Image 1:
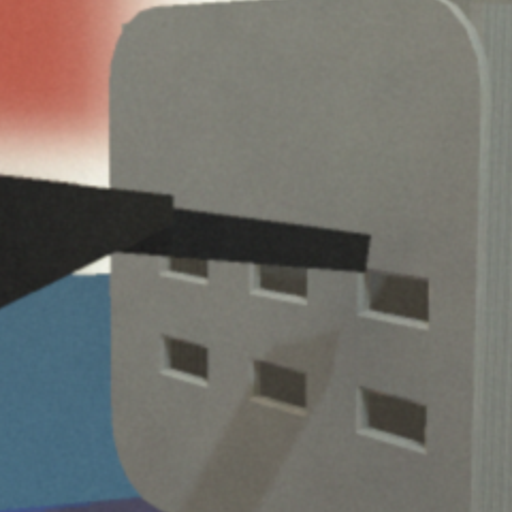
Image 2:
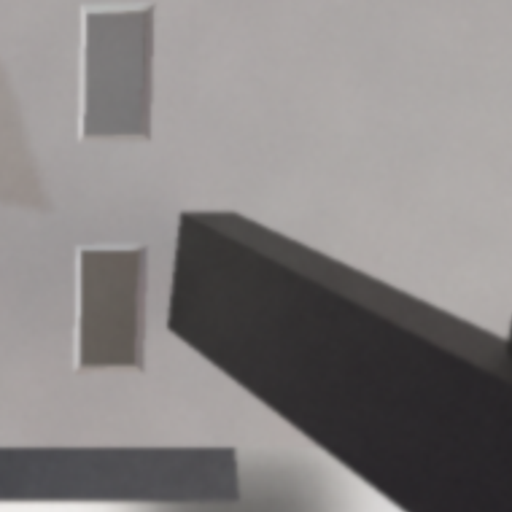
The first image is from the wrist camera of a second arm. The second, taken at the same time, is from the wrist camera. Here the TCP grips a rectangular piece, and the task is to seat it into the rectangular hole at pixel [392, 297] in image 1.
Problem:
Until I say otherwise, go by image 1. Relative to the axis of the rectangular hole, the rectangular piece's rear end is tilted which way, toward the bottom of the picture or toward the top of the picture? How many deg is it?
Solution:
up, 7°
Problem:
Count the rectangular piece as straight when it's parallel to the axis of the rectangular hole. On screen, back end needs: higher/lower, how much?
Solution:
Lower, 7°
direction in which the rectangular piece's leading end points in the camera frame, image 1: [0.60, 0.08, 0.79]
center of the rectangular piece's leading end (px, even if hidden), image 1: (336, 248)
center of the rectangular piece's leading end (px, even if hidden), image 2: (196, 268)
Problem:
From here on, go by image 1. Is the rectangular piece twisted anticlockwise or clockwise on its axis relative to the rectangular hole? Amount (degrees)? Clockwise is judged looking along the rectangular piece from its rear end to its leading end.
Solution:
clockwise, 2°
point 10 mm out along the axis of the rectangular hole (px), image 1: (357, 303)
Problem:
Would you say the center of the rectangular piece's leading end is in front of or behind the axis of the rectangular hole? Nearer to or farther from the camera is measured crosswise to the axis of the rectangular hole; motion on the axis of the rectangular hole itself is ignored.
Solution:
behind
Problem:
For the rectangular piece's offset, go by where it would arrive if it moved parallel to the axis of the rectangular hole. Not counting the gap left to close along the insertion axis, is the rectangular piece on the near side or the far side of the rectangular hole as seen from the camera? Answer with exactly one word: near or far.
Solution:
far
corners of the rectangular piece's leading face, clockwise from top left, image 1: (309, 231), (368, 239), (364, 266), (305, 257)
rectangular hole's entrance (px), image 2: (110, 309)
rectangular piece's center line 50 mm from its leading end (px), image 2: (393, 389)
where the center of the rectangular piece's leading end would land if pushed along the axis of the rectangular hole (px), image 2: (181, 265)
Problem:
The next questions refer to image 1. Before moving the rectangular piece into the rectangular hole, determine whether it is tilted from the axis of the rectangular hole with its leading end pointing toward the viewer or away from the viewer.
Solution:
away
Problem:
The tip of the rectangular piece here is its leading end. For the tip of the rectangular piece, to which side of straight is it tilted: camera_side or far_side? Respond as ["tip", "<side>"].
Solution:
["tip", "far_side"]
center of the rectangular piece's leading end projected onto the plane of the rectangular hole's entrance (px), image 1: (369, 244)
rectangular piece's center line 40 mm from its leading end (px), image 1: (209, 234)
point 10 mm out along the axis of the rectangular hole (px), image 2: (122, 316)
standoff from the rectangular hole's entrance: 9.4 mm
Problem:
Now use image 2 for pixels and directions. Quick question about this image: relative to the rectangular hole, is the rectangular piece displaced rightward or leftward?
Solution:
It's displaced rightward.
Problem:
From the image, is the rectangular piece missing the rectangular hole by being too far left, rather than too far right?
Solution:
No
